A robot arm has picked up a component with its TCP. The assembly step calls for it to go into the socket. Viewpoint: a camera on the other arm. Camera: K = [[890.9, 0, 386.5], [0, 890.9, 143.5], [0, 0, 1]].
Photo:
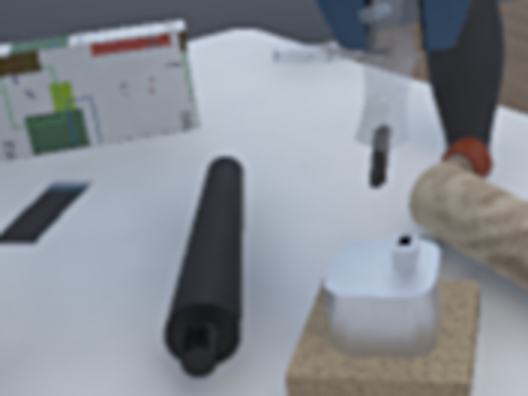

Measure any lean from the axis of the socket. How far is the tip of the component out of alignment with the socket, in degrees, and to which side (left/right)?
9 degrees, left
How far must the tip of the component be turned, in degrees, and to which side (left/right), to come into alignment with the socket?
9 degrees, right
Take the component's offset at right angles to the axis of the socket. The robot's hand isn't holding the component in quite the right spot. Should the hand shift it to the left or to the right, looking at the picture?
It should shift it to the right.
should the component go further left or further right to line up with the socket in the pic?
further right
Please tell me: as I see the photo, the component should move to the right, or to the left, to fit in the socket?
To the right
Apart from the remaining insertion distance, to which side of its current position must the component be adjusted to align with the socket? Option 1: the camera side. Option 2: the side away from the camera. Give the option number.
2
